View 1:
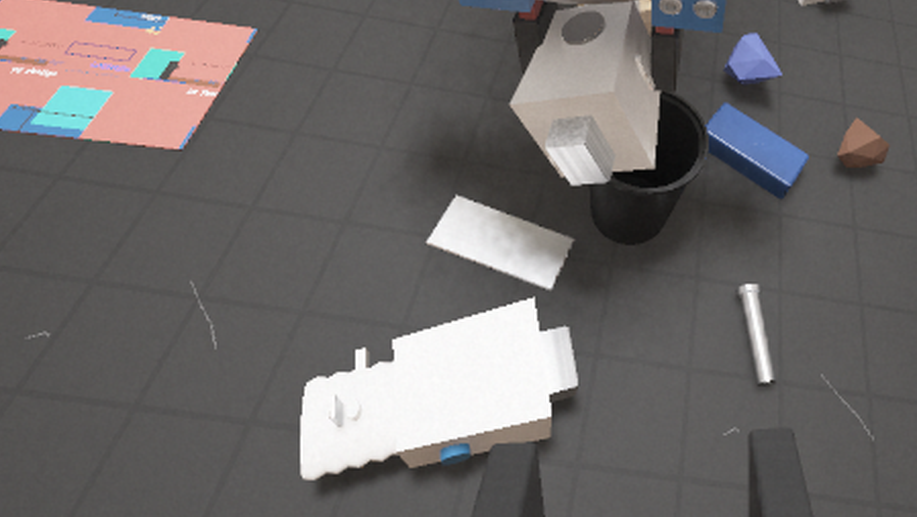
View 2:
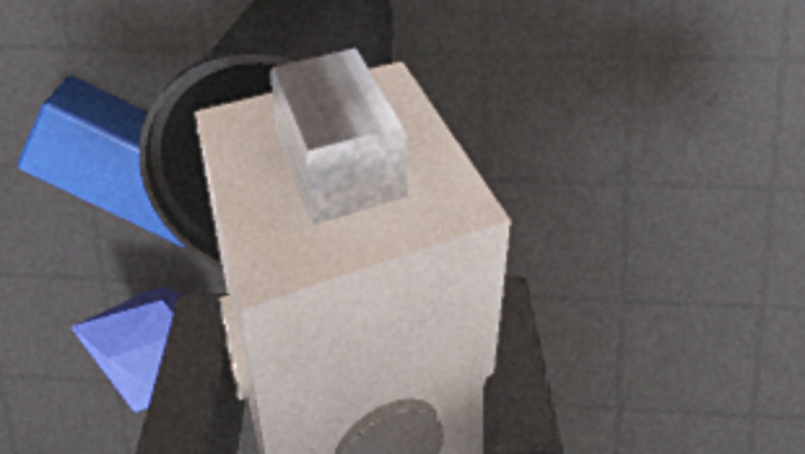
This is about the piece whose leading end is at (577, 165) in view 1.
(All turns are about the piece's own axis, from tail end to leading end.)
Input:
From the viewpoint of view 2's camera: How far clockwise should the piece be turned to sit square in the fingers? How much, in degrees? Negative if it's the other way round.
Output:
+19

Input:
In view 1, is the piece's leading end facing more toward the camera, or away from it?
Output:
Toward
